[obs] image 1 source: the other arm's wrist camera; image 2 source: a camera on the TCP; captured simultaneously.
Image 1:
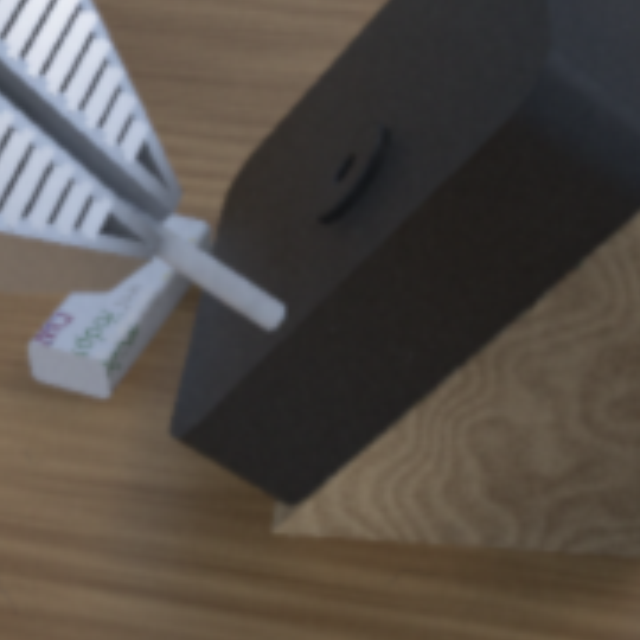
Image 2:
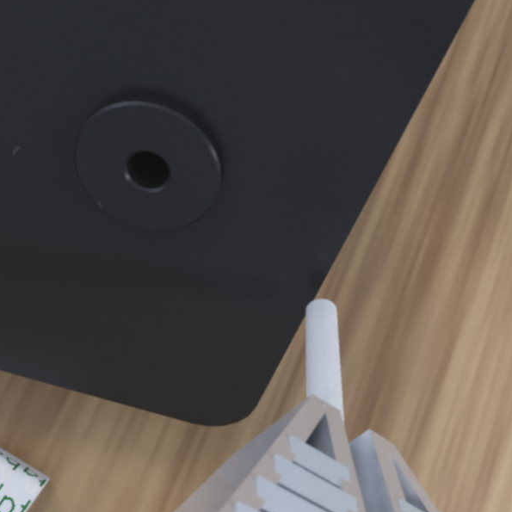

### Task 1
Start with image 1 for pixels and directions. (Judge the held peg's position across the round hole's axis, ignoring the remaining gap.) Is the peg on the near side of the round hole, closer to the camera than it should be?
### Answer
Yes

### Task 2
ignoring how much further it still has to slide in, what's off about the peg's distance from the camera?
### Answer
it's too close

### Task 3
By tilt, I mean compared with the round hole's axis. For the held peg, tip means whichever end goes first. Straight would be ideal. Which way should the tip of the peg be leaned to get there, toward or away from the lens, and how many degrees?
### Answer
Toward the lens, 3°

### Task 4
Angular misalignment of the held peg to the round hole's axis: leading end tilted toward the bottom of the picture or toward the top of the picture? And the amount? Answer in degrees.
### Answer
down, 1°

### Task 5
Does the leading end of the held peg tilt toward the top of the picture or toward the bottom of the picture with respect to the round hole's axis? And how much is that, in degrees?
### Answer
down, 1°
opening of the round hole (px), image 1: [344, 168]
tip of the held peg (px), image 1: [277, 319]
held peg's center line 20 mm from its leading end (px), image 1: [180, 255]
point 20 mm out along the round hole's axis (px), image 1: [253, 106]
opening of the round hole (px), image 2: [147, 171]
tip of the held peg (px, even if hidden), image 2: [321, 309]
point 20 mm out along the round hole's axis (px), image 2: [104, 258]
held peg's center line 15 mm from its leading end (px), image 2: [323, 378]
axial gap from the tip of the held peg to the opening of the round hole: 1.1 mm
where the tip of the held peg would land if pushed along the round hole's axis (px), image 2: [321, 304]
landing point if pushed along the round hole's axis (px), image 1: [283, 322]
